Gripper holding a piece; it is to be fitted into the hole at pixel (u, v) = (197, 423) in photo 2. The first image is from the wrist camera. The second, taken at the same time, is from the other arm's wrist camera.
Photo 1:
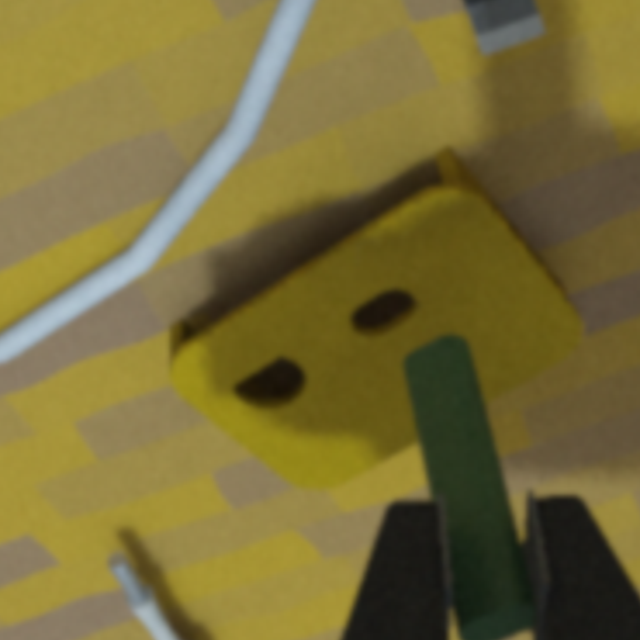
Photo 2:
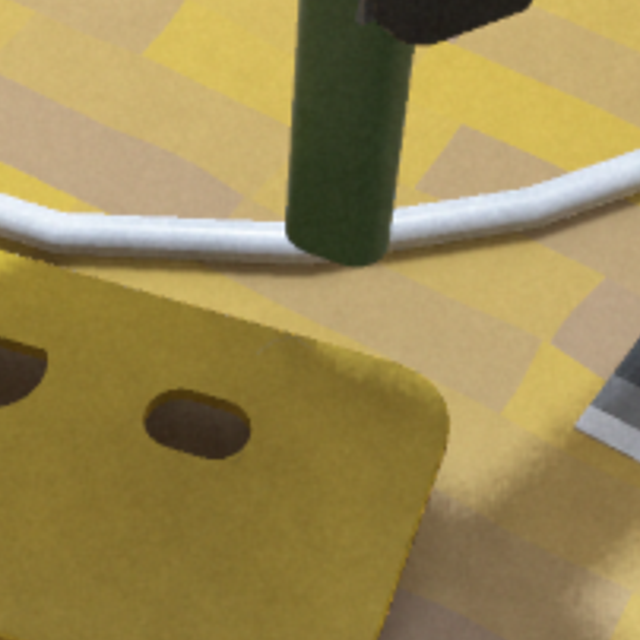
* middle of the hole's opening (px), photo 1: [383, 313]
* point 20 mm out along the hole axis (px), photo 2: [197, 313]
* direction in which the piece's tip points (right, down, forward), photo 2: [0.02, 0.57, 0.82]
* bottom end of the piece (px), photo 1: [436, 357]

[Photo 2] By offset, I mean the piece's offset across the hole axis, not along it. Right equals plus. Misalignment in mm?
14.2 mm
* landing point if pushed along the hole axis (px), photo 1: [410, 248]
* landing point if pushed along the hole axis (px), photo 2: [321, 392]
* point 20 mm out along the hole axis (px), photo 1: [398, 391]

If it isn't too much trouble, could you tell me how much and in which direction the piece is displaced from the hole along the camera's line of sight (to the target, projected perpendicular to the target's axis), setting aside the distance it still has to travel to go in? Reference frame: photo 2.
5.3 mm away from the camera

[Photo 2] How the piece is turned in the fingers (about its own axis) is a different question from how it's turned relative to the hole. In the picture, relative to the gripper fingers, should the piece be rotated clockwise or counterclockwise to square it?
It should be rotated clockwise.

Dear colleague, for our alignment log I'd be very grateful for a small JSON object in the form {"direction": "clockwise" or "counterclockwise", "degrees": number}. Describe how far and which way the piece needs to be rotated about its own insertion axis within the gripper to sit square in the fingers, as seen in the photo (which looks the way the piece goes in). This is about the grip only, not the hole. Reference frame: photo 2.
{"direction": "clockwise", "degrees": 30}

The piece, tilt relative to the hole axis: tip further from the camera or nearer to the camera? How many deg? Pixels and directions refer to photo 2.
0°
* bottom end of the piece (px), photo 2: [336, 235]

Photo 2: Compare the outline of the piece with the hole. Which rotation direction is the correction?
Counterclockwise
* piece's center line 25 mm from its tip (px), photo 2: [353, 57]
